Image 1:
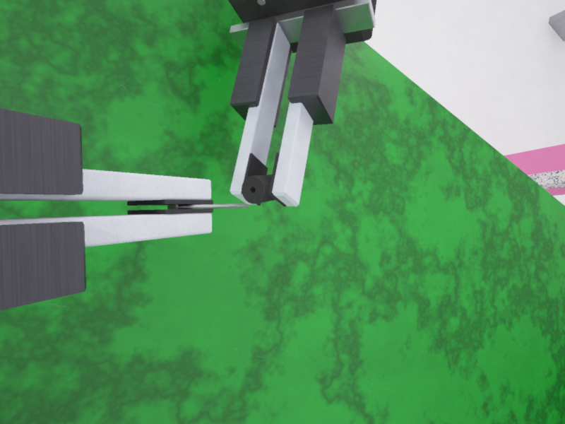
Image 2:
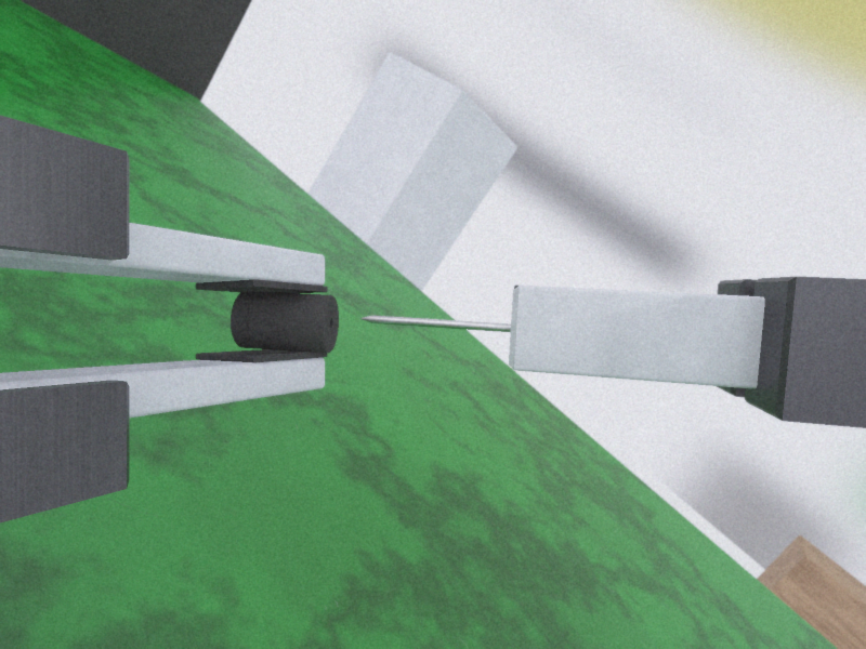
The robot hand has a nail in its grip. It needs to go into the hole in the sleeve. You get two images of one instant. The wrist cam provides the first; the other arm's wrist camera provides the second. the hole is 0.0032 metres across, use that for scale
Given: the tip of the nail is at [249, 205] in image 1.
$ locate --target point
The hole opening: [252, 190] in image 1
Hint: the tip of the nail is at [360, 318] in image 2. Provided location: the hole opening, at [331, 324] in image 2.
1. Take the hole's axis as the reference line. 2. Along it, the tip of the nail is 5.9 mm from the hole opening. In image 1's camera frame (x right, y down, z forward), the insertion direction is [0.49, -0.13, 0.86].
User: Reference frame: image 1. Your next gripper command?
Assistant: Swing the nail's tail end 6° down in the image, pivoting on its tip. Move the nail 8 mm up in the image and 1 mm farther from the camera. Then guide it straight in.
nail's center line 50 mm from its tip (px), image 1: [177, 206]
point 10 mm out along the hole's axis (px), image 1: [241, 191]
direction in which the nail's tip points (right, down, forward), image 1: [0.50, -0.02, 0.87]
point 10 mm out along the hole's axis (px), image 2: [369, 326]
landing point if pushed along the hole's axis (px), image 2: [339, 317]
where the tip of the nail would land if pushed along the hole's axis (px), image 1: [255, 204]
